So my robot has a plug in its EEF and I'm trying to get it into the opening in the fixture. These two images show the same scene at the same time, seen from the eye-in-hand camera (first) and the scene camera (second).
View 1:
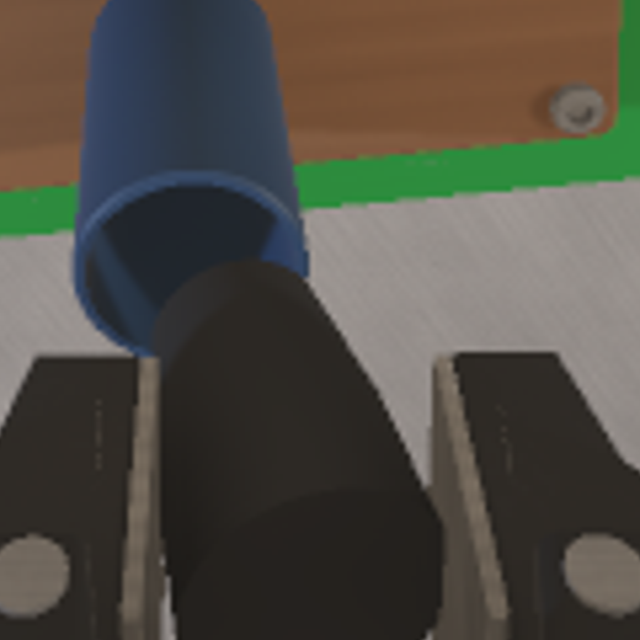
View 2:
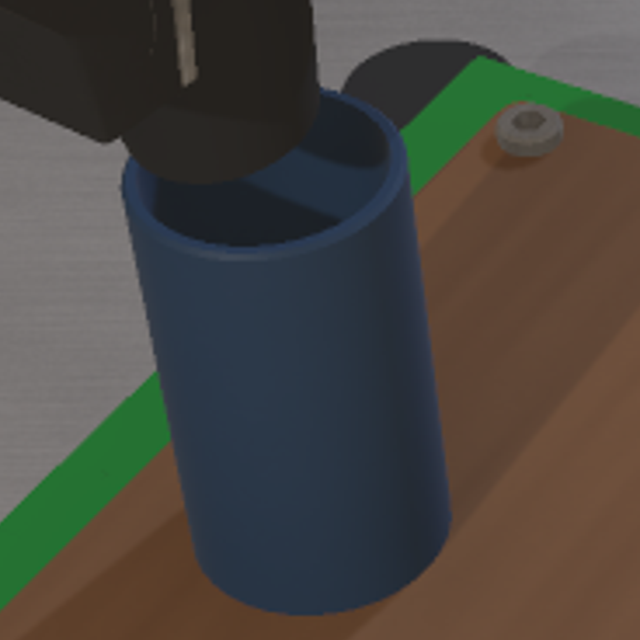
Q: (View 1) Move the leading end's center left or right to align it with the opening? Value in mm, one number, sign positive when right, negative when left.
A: -4
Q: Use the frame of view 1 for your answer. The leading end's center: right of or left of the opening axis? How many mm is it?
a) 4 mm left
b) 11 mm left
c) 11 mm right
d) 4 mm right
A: d
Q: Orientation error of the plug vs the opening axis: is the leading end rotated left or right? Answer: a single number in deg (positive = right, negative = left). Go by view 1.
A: -9
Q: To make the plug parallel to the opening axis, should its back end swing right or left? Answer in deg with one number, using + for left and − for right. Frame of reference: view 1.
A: +9
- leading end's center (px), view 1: (236, 331)
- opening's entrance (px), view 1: (191, 272)
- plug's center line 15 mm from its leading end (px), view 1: (281, 480)
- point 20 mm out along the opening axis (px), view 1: (199, 460)
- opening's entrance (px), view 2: (263, 166)
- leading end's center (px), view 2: (221, 111)
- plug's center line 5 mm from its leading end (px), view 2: (204, 60)
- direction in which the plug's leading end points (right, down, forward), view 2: [0.12, 0.62, 0.78]
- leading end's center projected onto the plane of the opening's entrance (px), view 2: (235, 192)
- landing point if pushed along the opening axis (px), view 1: (231, 269)
